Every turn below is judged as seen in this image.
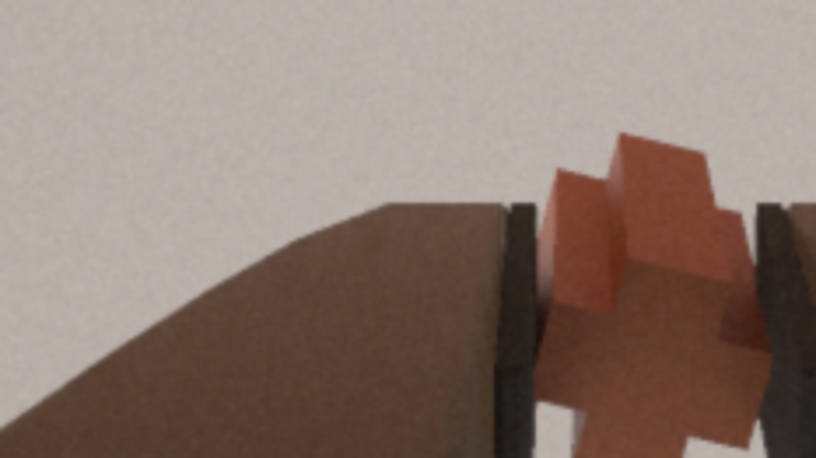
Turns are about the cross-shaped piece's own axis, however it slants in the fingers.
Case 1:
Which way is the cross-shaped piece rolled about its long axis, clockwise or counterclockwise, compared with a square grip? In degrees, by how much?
clockwise, 14°
